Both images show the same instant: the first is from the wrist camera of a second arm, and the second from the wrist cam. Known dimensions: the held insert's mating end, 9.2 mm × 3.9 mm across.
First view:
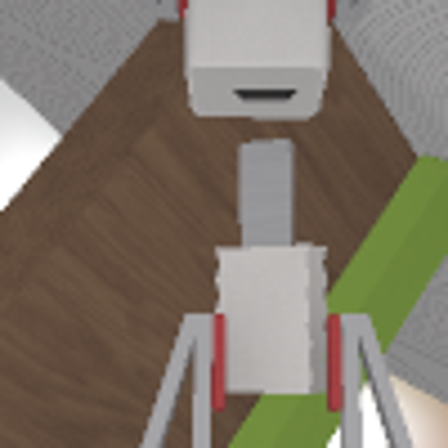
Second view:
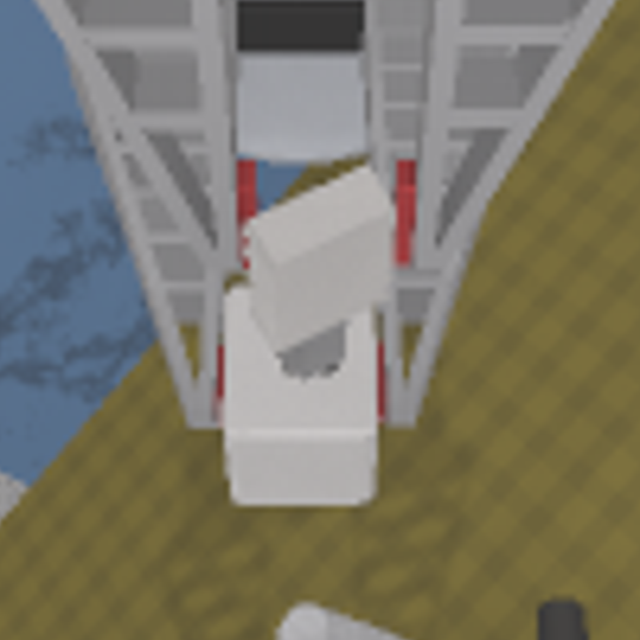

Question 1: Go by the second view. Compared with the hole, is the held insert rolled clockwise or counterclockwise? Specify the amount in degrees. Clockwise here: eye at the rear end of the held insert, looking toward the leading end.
Can't tell exactly from this view: probably between 15° counterclockwise and 43° counterclockwise. A closer look or another angle would help.
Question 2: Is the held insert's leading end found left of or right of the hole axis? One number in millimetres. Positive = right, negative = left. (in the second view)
0.9
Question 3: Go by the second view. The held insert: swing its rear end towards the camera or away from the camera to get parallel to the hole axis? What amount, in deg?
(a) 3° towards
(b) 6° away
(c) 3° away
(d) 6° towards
b
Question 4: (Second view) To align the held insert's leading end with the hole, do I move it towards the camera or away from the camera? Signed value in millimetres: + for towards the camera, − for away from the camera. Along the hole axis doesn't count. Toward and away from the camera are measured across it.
-4.5
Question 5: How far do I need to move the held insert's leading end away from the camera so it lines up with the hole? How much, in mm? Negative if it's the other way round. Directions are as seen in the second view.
4.5
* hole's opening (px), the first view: (265, 95)
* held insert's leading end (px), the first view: (270, 142)
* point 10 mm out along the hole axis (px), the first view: (265, 153)
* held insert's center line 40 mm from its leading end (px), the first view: (272, 391)
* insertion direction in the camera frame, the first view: [0.00, -0.94, 0.34]
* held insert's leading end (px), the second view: (317, 360)
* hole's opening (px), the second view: (310, 358)
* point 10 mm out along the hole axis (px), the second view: (310, 321)
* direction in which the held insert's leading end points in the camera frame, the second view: [-0.02, 0.40, 0.92]
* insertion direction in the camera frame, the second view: [0.00, 0.50, 0.87]
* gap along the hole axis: 6.8 mm
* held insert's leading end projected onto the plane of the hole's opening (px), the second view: (317, 385)
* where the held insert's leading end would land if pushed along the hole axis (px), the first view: (270, 104)
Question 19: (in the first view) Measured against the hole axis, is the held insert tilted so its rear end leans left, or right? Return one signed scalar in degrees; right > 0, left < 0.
1
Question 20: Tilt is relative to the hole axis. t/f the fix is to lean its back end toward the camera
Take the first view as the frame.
true
